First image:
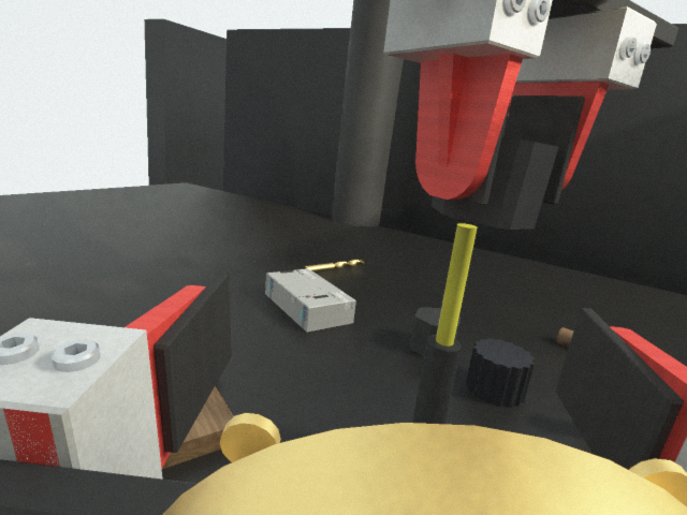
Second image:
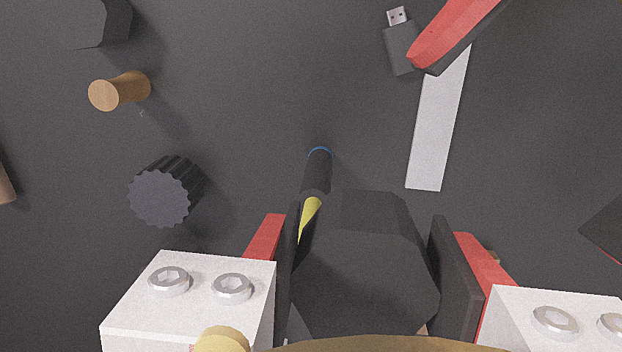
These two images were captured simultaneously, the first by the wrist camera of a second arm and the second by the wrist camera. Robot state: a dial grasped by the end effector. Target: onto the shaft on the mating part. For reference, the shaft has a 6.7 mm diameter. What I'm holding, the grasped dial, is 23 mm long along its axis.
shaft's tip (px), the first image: (467, 225)
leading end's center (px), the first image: (480, 217)
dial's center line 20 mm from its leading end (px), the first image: (498, 148)
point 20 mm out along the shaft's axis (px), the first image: (478, 167)
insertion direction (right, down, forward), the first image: [-0.11, 0.95, 0.29]
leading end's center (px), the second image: (361, 240)
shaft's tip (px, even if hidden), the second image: (301, 272)
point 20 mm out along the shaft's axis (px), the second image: (293, 321)
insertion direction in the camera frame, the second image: [0.08, -0.36, 0.93]
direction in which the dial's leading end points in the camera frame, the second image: [0.11, -0.32, 0.94]
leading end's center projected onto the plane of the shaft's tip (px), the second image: (360, 227)
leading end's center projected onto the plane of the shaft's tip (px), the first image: (476, 240)
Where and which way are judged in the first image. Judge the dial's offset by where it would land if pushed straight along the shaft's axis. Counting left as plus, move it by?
3.6 mm
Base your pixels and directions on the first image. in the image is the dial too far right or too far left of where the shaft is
too far right
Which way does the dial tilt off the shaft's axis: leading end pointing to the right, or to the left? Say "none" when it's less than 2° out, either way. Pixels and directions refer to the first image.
left
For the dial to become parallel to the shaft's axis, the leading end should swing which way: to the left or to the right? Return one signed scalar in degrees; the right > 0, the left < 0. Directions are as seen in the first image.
2.9
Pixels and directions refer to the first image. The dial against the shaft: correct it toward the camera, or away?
away
